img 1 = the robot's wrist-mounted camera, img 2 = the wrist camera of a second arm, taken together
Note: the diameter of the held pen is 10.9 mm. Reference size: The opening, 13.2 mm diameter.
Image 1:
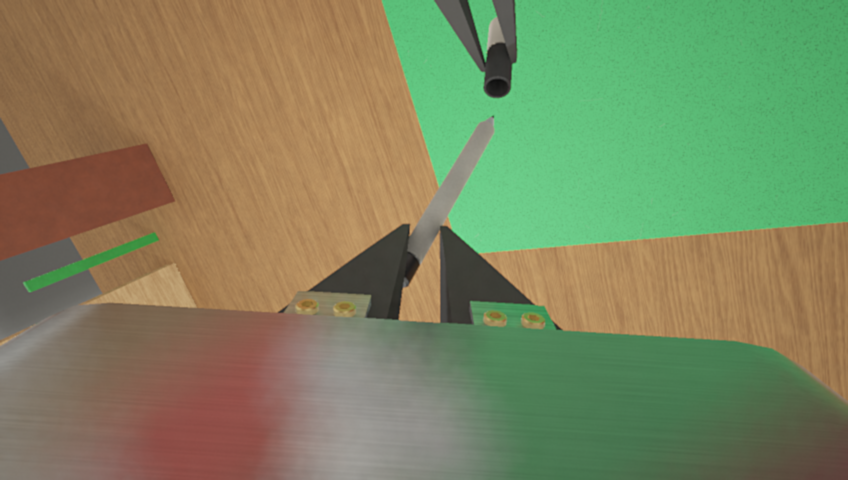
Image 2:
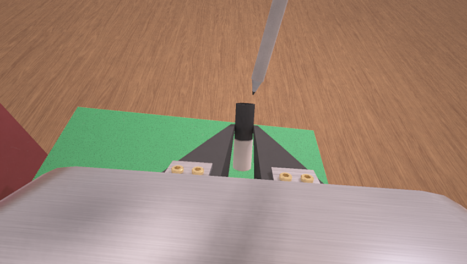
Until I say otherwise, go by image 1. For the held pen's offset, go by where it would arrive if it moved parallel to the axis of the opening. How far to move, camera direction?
16 mm toward the camera.

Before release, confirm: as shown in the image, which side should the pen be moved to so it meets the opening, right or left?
Right

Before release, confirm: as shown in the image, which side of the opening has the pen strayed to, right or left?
Left

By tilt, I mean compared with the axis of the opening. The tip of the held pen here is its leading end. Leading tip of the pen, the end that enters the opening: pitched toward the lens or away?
Away

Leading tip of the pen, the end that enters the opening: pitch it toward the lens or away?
Toward the lens

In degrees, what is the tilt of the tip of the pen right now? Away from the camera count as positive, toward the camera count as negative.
+10°

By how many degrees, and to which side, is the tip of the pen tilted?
16° to the right

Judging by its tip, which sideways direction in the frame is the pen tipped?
Right
